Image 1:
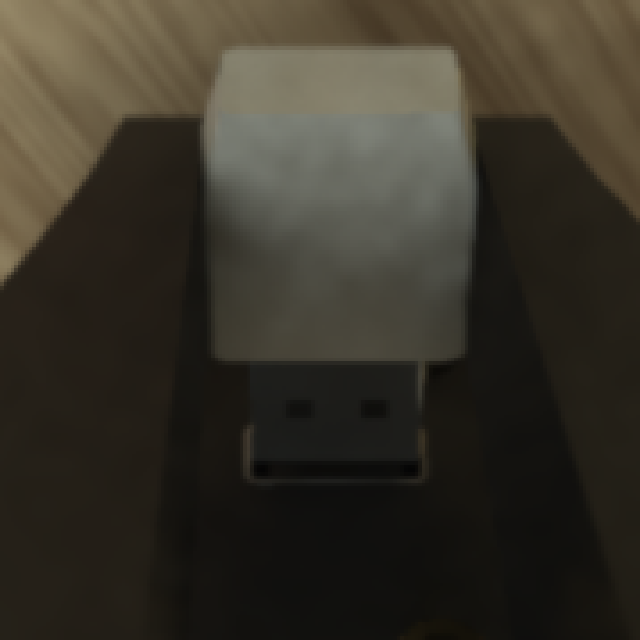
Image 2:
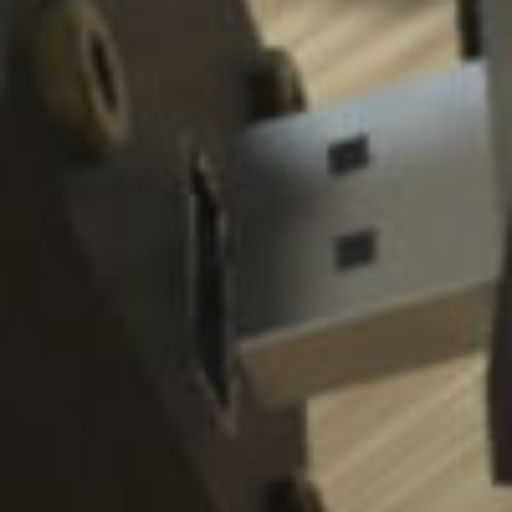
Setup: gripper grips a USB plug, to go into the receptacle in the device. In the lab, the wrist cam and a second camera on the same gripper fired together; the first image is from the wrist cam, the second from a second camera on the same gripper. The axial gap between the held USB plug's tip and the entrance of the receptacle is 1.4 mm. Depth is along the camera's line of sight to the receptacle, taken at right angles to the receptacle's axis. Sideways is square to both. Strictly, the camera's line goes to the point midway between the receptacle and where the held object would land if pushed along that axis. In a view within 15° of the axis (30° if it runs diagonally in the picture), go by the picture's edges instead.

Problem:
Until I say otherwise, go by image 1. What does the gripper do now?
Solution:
It's lined up and straight, so slide it straight in.
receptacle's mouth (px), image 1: (335, 453)
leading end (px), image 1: (335, 440)
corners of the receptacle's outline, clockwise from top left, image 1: (250, 428), (419, 428), (422, 479), (250, 479)
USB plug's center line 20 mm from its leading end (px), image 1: (337, 239)
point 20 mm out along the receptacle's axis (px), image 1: (339, 254)
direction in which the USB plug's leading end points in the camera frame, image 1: [0.01, 0.76, 0.65]
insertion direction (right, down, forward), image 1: [0.00, 0.76, 0.65]
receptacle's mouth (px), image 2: (208, 281)
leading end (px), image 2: (239, 274)
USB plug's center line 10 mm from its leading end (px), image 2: (464, 210)
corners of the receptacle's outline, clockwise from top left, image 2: (187, 134), (221, 211), (229, 429), (194, 357)
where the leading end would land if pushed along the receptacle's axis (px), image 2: (209, 282)
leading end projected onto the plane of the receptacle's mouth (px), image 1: (335, 452)
